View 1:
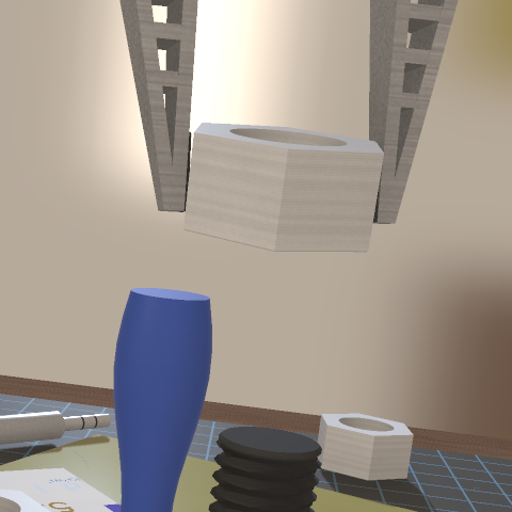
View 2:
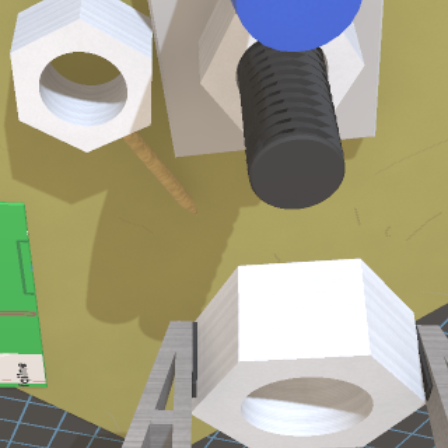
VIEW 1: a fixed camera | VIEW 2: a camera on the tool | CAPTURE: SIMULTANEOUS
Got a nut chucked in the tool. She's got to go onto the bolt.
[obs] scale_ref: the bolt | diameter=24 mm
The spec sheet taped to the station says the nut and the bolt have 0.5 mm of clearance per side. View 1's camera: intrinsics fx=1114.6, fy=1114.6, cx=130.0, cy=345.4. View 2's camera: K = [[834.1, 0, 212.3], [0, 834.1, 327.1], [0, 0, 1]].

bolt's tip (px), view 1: (270, 439)
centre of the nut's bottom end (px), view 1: (275, 231)
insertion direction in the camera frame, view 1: [-0.10, 0.98, 0.17]
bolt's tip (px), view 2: (297, 175)
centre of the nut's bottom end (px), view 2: (301, 317)
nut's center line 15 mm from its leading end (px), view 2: (305, 383)
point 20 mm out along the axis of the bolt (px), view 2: (306, 235)
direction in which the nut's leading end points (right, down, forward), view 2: [0.01, -0.85, 0.53]
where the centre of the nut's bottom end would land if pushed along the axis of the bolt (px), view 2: (281, 168)
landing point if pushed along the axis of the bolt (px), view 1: (249, 435)
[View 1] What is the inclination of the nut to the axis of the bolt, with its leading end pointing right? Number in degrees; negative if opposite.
-1
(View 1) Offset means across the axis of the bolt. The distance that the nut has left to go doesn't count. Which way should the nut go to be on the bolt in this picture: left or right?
right
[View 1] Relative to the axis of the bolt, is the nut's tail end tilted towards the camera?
yes
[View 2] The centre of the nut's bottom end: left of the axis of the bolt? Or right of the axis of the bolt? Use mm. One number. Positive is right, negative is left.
-3
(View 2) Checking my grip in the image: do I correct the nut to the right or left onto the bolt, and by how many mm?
Right, 3 mm
